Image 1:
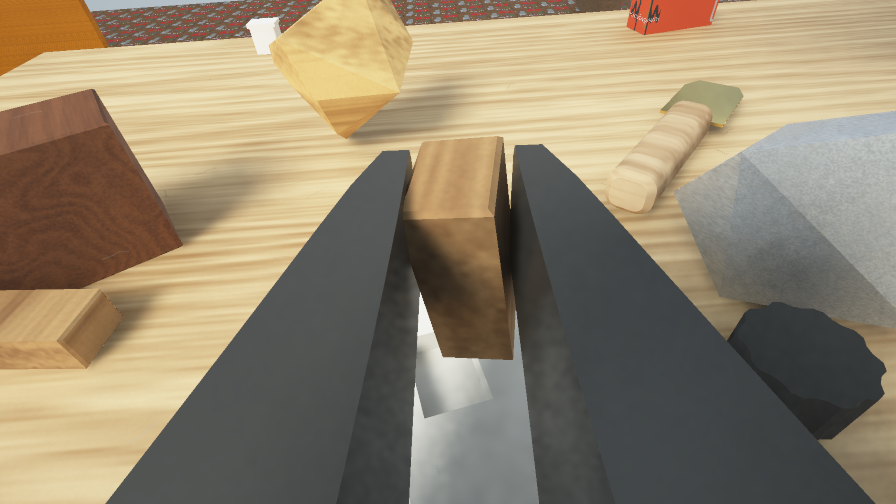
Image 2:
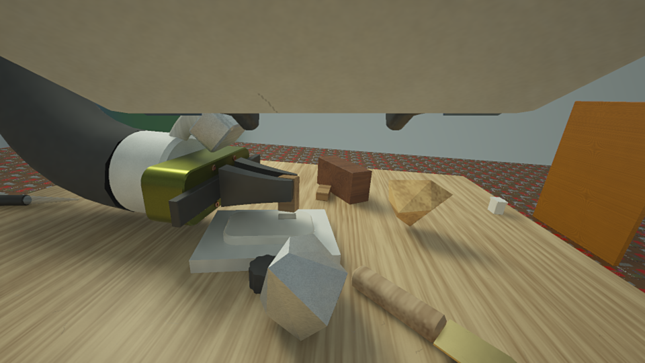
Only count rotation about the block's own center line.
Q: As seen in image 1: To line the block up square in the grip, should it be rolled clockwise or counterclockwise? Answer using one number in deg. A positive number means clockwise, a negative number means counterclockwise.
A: -8.4
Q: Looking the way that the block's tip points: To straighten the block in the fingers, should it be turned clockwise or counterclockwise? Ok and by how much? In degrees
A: Counterclockwise, 8.4°
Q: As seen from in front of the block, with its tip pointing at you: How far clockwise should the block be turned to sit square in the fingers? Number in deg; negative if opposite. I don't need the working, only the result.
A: 8.4
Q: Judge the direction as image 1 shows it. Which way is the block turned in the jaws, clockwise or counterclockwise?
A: Clockwise
